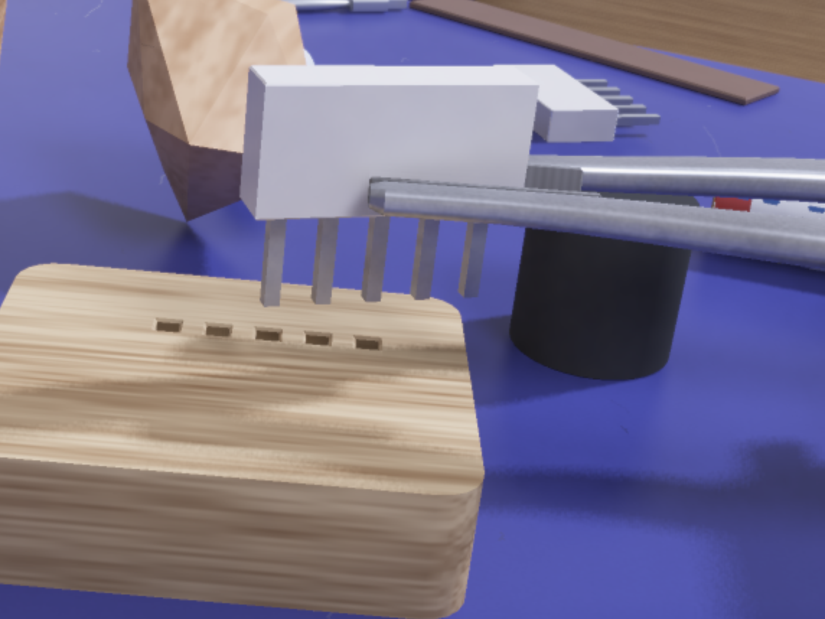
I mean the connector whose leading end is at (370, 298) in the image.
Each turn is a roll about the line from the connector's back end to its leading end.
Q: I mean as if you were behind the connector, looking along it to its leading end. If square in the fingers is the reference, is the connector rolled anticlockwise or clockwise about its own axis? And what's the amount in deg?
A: 18° anticlockwise
